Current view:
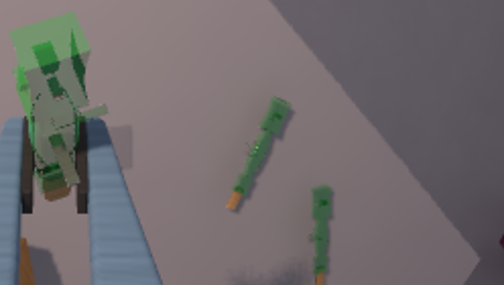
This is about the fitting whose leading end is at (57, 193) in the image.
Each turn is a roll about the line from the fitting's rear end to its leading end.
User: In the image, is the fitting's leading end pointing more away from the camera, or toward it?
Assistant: Away
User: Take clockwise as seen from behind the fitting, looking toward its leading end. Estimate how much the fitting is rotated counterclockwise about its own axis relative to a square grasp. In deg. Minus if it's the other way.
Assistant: +19.7
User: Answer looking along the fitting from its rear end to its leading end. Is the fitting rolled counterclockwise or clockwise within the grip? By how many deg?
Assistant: 19.7° counterclockwise
